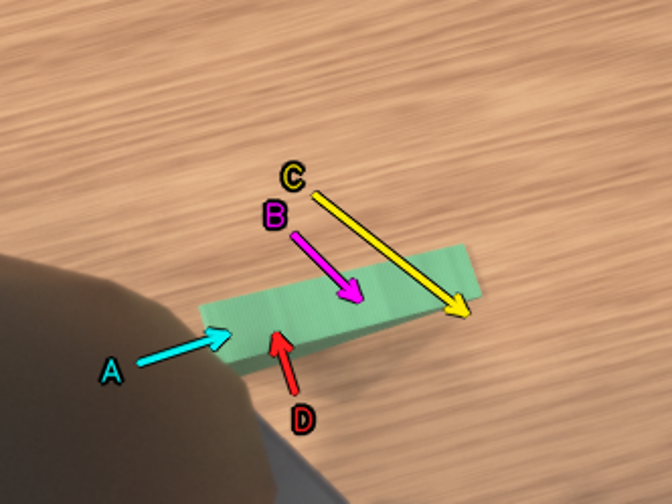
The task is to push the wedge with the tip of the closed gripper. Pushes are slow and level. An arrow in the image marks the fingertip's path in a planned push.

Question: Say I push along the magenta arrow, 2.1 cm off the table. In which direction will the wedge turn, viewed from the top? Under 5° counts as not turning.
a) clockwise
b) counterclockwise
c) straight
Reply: a
